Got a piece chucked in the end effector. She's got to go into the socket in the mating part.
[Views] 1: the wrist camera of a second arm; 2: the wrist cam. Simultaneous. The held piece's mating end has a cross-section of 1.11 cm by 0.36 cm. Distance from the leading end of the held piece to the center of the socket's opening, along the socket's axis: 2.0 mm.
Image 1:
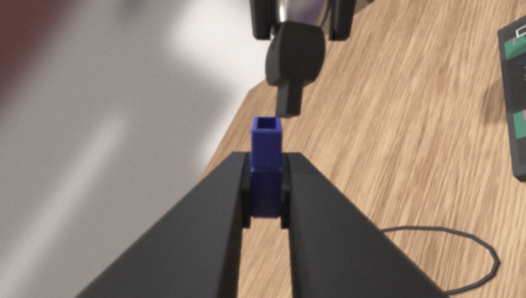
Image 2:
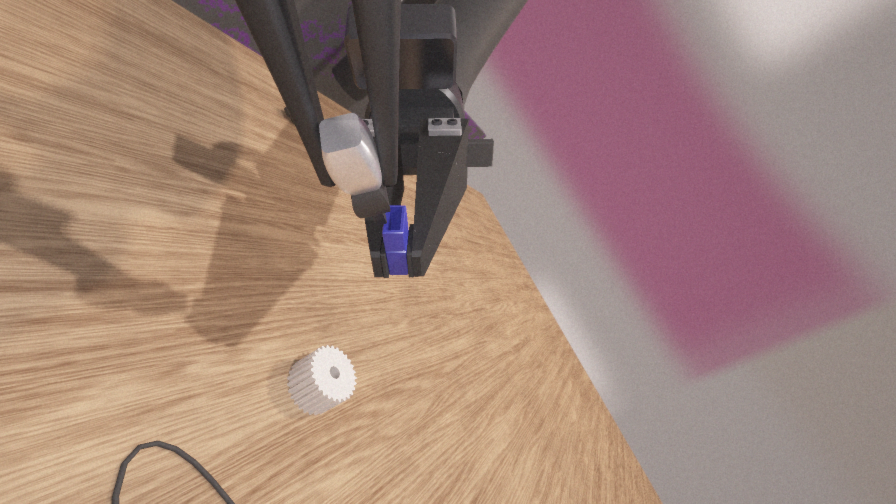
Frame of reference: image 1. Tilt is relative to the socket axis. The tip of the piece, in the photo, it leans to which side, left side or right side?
left
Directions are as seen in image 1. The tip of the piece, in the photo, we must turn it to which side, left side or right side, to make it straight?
right
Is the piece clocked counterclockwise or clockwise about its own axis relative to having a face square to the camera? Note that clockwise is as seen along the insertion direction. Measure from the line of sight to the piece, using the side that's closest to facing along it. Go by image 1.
counterclockwise
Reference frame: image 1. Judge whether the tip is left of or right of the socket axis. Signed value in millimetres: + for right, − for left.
+5
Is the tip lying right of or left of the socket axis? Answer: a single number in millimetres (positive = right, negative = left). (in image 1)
+5
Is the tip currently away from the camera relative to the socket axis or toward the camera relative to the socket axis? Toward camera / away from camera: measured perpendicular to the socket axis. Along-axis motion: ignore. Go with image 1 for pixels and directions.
toward
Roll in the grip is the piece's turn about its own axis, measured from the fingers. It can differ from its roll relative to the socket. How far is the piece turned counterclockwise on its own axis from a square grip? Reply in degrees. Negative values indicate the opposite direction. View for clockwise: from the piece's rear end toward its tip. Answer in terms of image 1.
+13
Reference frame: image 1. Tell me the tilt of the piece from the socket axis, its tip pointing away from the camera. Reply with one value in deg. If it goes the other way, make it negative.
-19
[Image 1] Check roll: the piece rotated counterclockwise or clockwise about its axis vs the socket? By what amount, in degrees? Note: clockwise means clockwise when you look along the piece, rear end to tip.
11 degrees counterclockwise
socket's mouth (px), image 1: x=266, y=122
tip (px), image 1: x=286, y=116
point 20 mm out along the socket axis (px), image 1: x=267, y=39
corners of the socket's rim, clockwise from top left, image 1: x=257, y=117, x=276, y=117, x=277, y=129, x=256, y=129
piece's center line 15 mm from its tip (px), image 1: x=292, y=56
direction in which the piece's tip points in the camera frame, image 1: [-0.10, 0.99, 0.00]
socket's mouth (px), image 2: x=394, y=218
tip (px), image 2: x=380, y=212
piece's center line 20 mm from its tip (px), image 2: x=363, y=179
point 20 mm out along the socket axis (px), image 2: x=387, y=171
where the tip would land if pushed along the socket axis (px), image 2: x=380, y=216
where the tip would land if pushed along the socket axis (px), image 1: x=286, y=124
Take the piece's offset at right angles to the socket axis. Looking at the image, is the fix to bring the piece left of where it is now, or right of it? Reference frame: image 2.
The fix is to bring it right.
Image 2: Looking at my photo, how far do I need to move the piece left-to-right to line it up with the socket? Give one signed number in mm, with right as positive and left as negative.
+5 mm
